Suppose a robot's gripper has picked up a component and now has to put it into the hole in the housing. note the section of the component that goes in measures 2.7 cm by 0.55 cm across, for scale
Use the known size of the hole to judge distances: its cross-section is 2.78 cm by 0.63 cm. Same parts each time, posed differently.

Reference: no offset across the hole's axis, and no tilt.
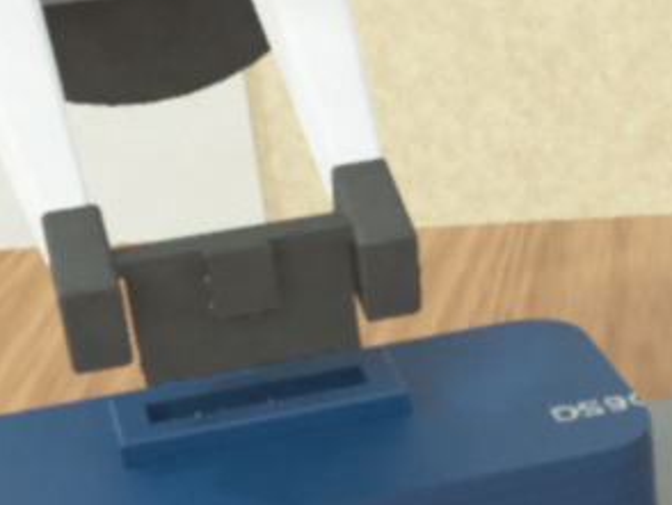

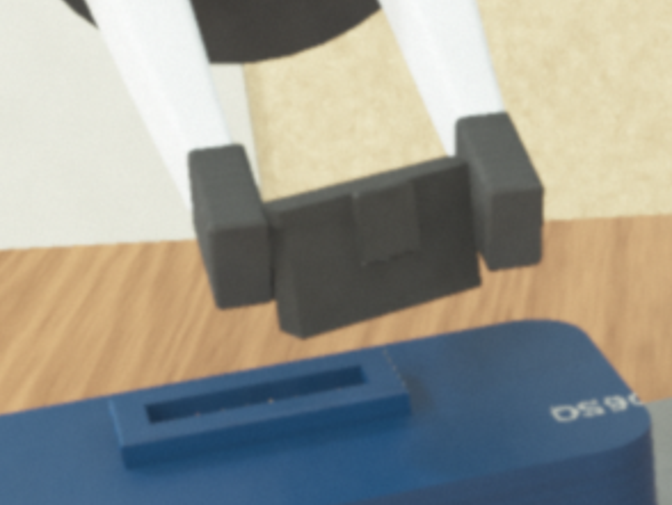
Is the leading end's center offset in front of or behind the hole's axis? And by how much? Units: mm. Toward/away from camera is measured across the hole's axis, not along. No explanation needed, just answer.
Behind, 2 mm
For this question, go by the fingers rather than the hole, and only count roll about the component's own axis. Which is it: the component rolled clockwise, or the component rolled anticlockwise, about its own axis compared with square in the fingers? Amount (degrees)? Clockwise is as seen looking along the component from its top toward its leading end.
Anticlockwise, 21°
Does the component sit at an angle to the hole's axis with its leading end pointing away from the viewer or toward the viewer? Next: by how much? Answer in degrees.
Toward, 5°
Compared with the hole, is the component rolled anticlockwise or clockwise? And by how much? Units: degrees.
Anticlockwise, 21°
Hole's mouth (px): [257, 393]
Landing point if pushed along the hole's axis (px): [391, 369]

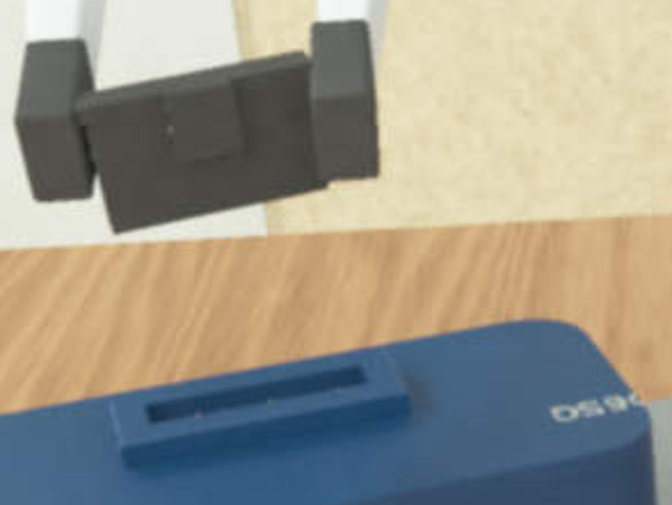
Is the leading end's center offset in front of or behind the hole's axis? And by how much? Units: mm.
Behind, 7 mm
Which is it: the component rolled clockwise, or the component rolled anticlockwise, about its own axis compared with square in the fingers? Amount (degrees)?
Anticlockwise, 13°
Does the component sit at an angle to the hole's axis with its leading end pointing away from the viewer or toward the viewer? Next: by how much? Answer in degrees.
Away, 2°
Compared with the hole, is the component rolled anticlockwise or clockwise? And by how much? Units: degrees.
Anticlockwise, 1°
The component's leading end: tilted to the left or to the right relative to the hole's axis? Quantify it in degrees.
Right, 2°
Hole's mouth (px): [257, 393]
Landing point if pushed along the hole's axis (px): [246, 372]

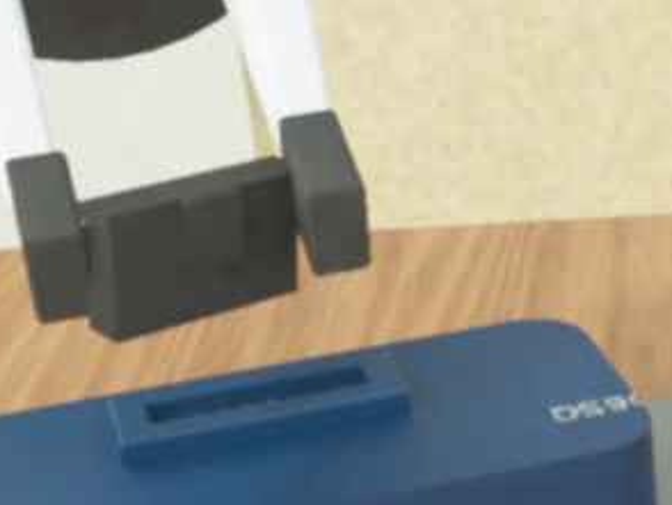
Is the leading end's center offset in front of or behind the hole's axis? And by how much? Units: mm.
0 mm
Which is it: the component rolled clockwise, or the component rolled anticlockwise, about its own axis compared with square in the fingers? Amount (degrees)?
Anticlockwise, 28°
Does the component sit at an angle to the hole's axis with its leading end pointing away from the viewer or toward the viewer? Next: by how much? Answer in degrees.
Away, 3°
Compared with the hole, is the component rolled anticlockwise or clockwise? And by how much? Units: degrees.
Anticlockwise, 28°
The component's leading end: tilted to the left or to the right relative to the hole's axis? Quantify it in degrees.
Left, 8°
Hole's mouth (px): [257, 393]
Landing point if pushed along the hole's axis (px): [212, 401]

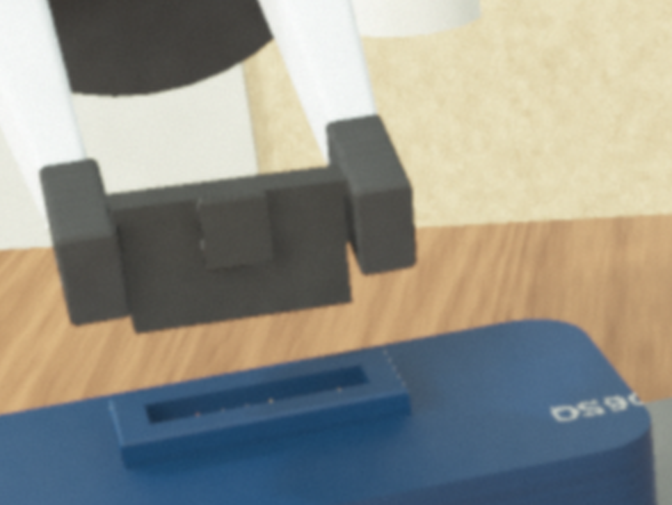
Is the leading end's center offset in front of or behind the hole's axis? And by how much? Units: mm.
Behind, 2 mm
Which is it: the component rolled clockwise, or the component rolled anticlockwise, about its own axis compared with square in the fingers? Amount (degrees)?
0°
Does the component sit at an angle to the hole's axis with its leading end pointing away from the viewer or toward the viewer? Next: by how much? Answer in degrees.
Away, 2°
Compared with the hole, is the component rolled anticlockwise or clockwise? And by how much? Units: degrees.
0°
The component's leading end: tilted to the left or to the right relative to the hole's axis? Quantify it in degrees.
Left, 2°
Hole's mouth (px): [257, 393]
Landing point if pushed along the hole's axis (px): [254, 387]

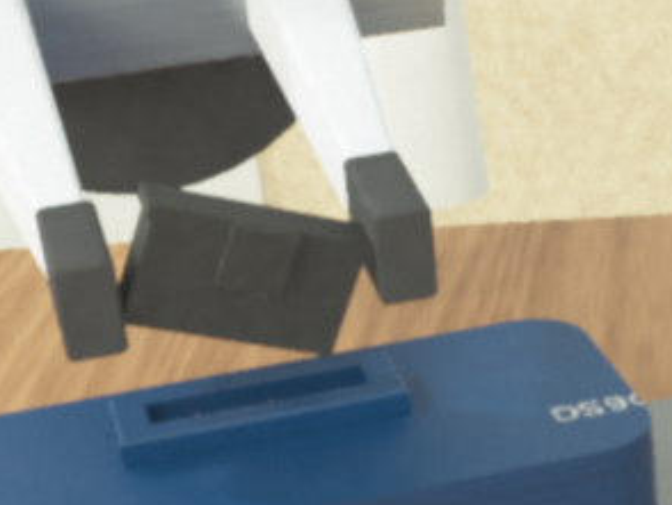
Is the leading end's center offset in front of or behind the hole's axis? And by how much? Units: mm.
Behind, 1 mm
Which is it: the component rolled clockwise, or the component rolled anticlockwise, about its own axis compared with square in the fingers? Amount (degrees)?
Anticlockwise, 1°
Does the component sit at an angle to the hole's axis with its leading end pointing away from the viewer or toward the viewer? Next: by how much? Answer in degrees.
Away, 7°
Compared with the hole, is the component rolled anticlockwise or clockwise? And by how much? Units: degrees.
Anticlockwise, 4°
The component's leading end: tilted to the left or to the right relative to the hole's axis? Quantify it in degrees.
Left, 24°
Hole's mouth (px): [257, 393]
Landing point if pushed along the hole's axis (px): [234, 394]

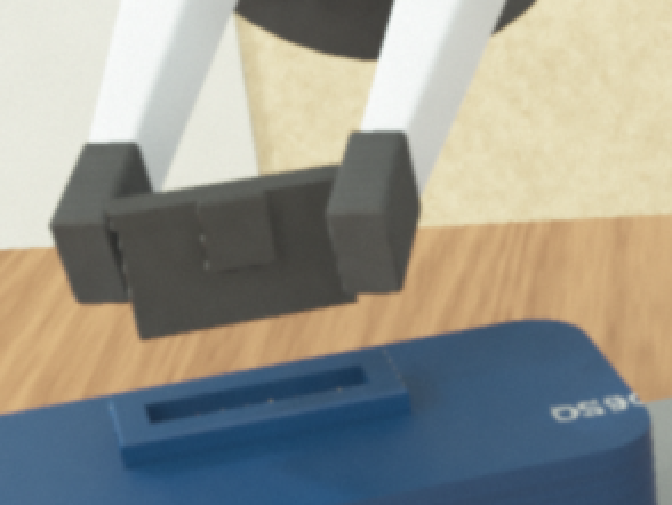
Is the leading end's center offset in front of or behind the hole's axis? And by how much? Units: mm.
0 mm
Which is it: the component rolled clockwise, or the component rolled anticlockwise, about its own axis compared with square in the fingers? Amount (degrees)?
Anticlockwise, 23°
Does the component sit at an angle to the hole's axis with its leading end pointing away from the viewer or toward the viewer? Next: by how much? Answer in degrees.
0°
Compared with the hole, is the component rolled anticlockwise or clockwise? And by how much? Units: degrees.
0°
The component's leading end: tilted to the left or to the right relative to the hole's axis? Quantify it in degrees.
0°
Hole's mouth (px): [257, 393]
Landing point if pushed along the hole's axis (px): [260, 394]
